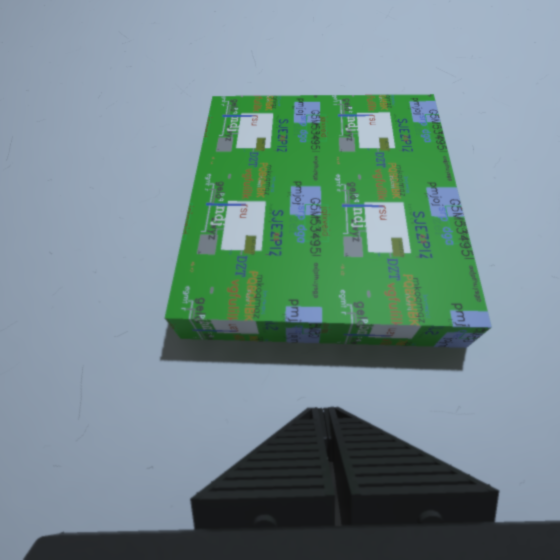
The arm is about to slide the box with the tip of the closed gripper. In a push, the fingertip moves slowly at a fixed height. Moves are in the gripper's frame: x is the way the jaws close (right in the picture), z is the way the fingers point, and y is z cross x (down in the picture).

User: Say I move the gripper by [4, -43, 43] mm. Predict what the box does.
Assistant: It slides along with almost no turn.

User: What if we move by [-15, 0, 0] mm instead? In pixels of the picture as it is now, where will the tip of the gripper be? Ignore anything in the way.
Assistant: [278, 420]
